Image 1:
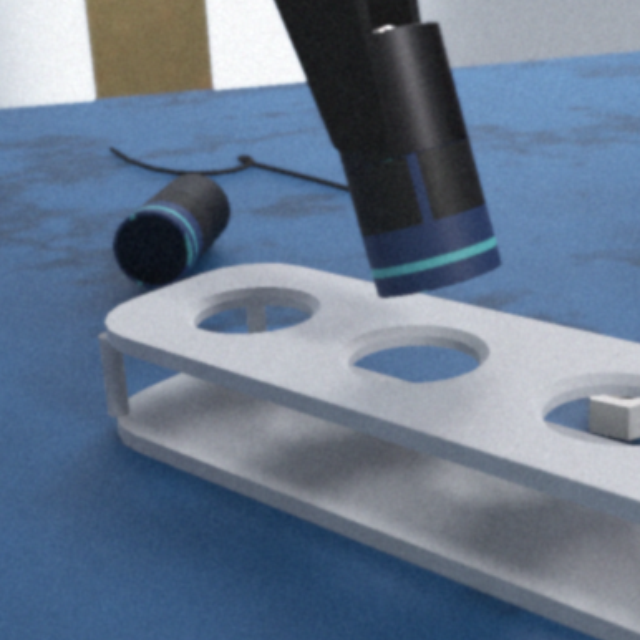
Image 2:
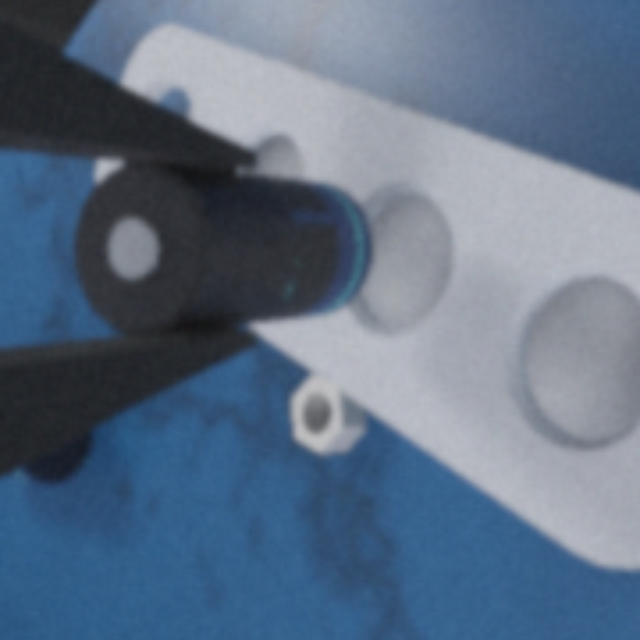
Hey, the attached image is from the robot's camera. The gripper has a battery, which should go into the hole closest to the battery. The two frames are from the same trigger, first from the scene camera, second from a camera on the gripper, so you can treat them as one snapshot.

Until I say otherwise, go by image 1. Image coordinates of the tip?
(440, 280)
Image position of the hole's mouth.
(414, 352)
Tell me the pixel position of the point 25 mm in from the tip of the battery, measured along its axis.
(408, 161)
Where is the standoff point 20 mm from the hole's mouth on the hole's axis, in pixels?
(411, 260)
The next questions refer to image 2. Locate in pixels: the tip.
(314, 248)
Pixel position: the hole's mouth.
(394, 258)
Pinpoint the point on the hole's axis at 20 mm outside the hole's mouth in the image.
(320, 244)
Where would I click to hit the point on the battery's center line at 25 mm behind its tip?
(237, 248)
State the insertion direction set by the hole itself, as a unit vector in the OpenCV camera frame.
[0.68, 0.13, 0.72]
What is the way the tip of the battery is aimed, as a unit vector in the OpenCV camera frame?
[0.45, 0.00, 0.89]
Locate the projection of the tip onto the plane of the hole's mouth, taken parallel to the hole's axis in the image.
(372, 259)
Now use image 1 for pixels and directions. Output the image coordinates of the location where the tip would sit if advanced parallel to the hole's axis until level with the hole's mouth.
(441, 354)
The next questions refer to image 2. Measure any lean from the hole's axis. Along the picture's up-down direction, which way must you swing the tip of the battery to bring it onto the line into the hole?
Downward
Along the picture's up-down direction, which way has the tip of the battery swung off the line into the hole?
Upward
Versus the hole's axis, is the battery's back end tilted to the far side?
No
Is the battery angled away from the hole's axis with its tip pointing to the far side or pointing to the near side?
Far side
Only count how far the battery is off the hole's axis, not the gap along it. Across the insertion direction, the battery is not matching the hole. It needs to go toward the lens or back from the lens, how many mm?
Toward the lens, 5.9 mm.
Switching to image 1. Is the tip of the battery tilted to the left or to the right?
The tip is tilted to the right.
